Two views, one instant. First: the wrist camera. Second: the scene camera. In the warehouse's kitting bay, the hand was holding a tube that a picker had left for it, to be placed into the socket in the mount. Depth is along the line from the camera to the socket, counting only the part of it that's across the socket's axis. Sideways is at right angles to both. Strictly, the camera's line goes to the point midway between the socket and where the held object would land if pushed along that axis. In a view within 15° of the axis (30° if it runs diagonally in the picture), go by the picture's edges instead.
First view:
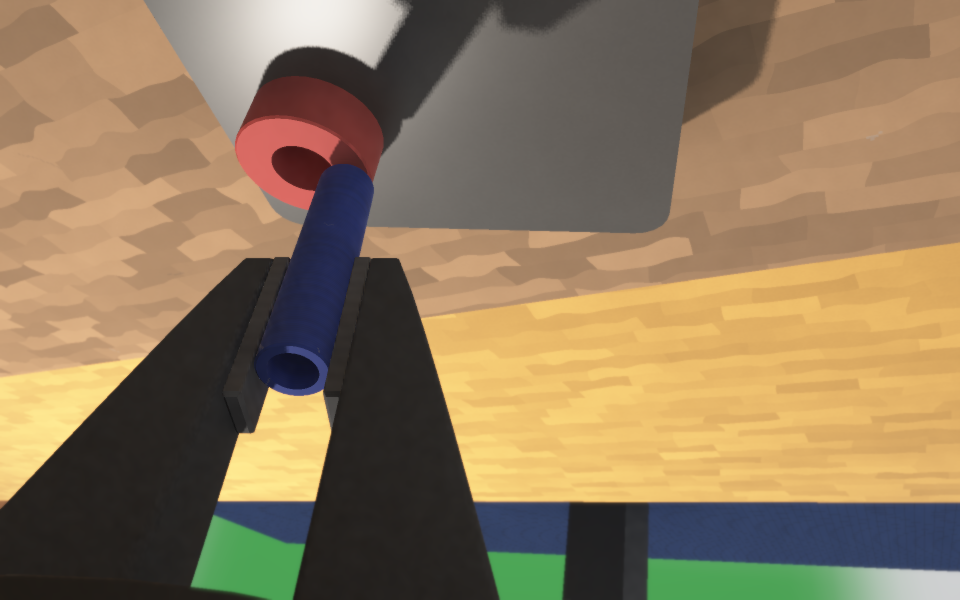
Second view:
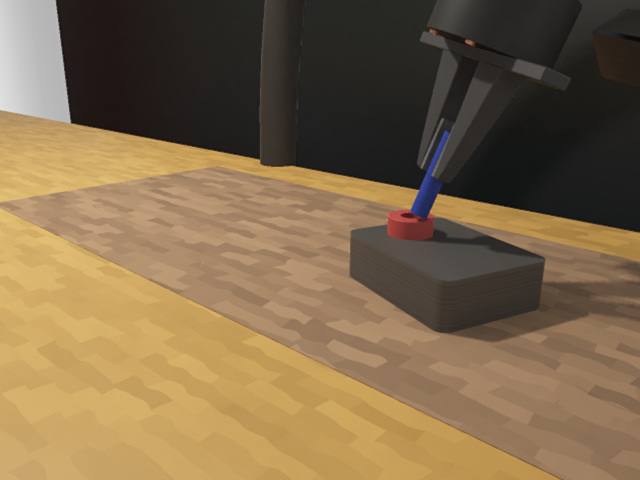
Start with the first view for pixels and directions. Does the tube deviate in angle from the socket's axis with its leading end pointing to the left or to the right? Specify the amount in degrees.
0°
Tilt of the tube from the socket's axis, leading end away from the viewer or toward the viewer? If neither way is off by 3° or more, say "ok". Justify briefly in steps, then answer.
If it were straight, the tube would be seen about 52° from end-on
It's seen about 32° from end-on
Its rear end leans 52 - 32 = 20° toward the viewer, so its leading end points away from the viewer
Answer: away
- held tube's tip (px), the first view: (346, 188)
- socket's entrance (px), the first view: (303, 169)
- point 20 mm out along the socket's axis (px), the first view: (270, 256)
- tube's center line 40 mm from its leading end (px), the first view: (302, 339)
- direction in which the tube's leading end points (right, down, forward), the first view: [0.00, -0.64, 0.76]
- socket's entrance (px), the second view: (411, 215)
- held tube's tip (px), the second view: (418, 214)
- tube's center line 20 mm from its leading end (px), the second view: (433, 180)
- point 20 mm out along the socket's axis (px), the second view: (412, 180)
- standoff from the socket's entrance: 3.2 mm
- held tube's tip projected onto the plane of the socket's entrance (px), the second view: (418, 219)
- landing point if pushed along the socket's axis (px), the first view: (350, 175)
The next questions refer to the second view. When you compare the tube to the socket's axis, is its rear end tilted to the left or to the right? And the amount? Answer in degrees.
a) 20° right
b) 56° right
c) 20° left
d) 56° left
a
